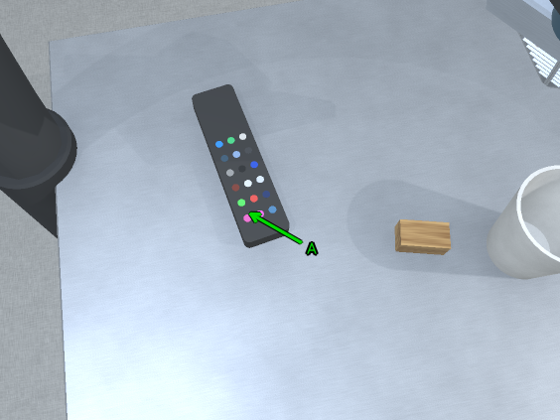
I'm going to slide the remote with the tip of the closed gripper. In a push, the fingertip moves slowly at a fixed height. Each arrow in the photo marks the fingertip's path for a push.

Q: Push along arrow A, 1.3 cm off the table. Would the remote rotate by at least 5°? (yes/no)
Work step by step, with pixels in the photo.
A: The push goes from (300, 242) to (250, 213).
In the photo, it goes mostly left.
The center of mass is at (238, 162).
The push's line passes below the center of mass.
Pushing left, below the center of mass, turns it clockwise.
Answer: yes
